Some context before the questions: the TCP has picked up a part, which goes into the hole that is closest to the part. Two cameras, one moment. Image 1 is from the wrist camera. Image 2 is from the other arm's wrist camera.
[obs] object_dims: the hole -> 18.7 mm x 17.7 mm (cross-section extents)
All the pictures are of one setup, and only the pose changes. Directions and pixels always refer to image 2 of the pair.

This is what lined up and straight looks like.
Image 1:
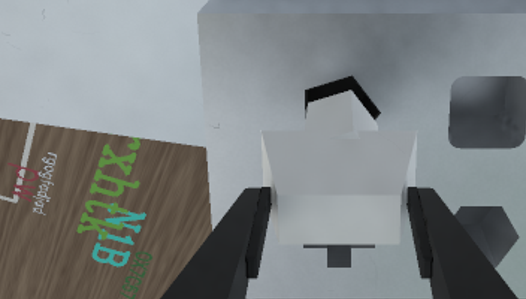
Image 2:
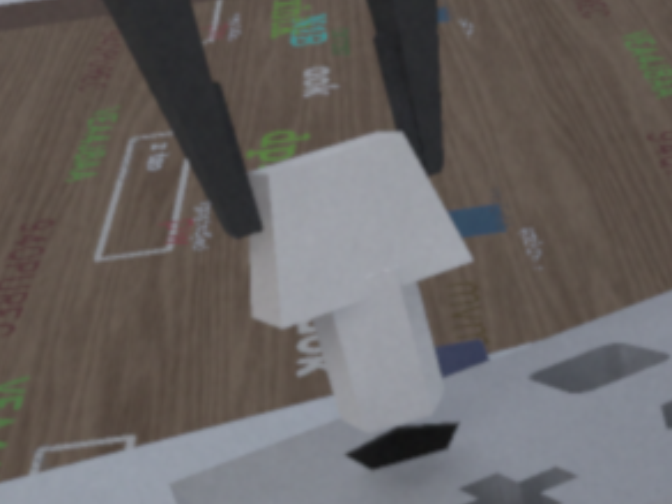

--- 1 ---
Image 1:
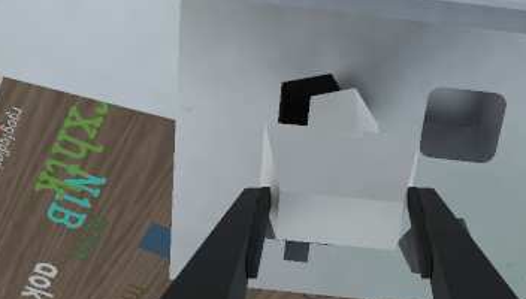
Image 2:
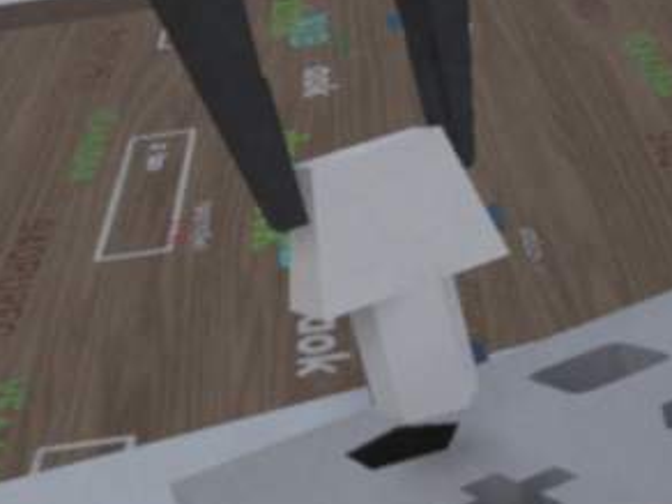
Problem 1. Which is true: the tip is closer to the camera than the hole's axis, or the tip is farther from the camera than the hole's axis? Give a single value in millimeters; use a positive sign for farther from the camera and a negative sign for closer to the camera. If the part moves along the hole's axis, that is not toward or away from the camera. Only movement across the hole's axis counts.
3
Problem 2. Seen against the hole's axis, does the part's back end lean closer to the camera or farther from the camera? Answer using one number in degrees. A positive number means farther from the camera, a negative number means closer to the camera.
0.0

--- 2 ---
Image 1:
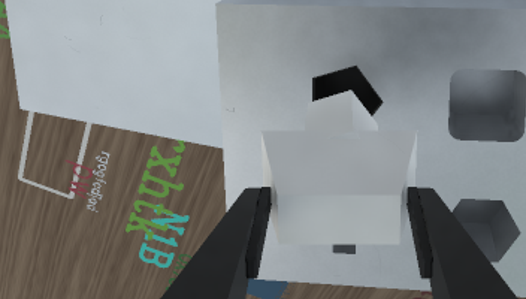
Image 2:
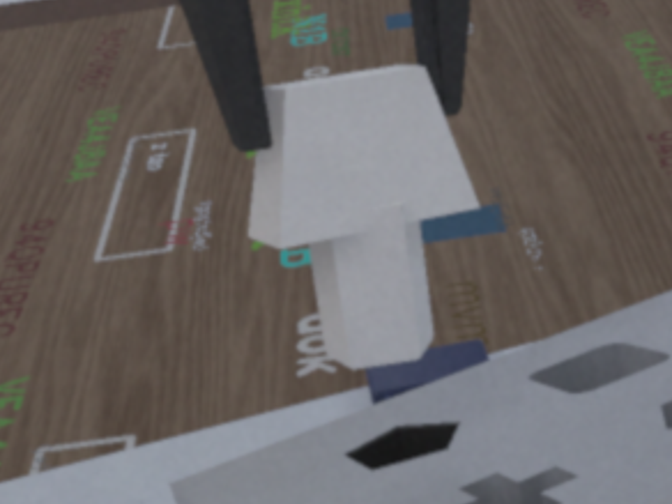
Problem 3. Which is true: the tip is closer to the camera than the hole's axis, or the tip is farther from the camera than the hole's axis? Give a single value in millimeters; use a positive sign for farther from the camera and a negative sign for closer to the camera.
0
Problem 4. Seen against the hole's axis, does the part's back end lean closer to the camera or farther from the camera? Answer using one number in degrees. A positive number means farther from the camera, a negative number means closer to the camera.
-0.8

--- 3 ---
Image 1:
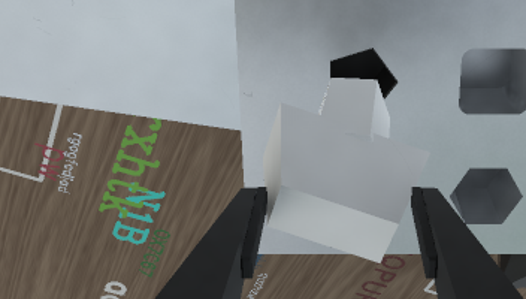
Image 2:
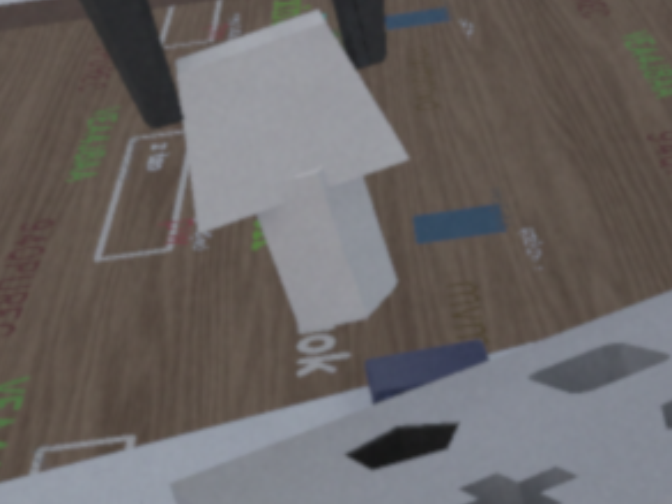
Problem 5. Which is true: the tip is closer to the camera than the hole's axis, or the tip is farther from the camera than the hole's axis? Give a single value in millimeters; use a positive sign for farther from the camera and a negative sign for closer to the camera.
2
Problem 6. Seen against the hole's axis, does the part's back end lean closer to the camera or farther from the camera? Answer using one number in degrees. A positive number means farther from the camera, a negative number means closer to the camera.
-9.7
